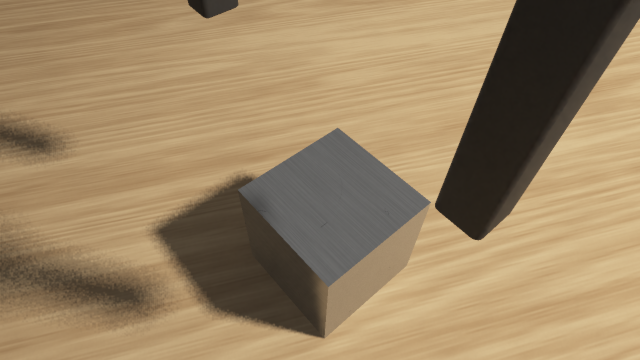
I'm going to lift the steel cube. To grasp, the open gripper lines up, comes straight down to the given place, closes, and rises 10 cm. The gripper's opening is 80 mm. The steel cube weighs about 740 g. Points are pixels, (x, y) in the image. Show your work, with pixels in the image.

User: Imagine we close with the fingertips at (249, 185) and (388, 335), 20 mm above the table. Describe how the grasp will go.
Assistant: Way in: clear.
The fingers overlap it by 26 mm from their tips.
Width at the pads: 45 mm
Once gripped, the pads press on it head-on.
Weight: about 740 g
Center of mass: (331, 231), 10 mm horizontally from the middle of where it's gripped
The pads can hold that.
Answer: It's held firmly, and lifts cleanly.
